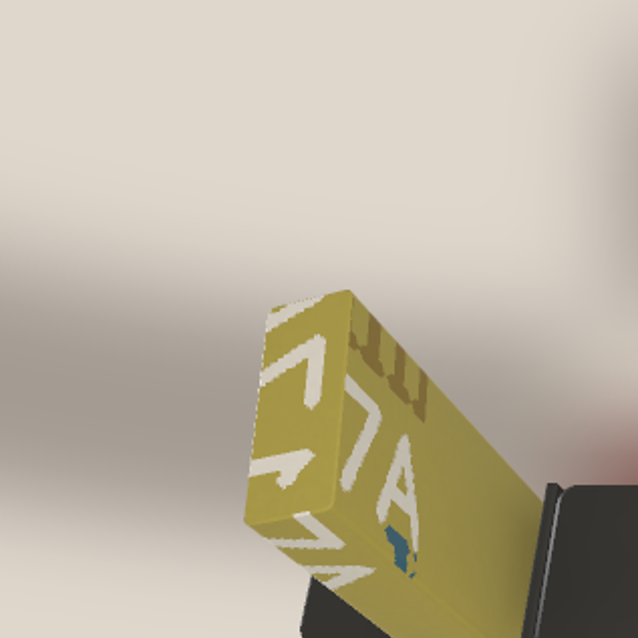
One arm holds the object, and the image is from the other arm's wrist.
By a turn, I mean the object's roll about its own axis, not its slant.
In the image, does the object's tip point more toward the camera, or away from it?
Toward
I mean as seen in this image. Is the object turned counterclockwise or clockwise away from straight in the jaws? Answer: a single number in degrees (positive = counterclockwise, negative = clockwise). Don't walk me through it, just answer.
11
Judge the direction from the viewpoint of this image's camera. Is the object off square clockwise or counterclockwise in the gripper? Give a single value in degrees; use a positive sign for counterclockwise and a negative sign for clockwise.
11
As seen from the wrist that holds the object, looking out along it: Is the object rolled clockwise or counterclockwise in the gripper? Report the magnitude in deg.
Clockwise, 11°
